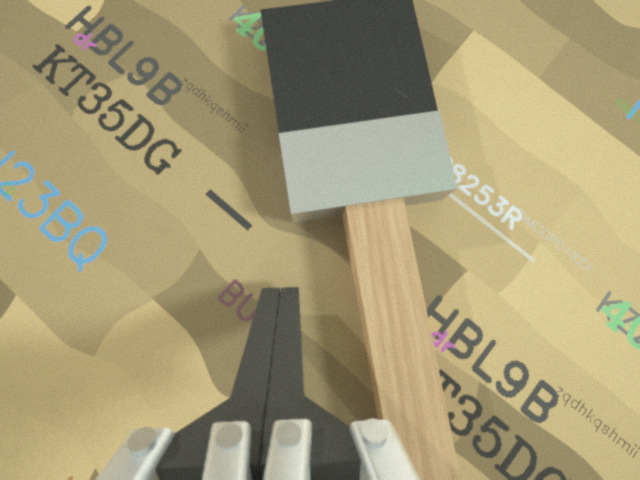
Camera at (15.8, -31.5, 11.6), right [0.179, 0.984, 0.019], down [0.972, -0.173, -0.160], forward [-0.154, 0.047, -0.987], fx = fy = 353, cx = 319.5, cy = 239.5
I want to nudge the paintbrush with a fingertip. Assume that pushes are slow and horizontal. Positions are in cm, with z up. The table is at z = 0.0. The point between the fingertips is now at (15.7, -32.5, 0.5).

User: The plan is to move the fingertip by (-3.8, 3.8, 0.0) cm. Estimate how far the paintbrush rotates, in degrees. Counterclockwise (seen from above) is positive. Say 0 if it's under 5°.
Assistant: 0
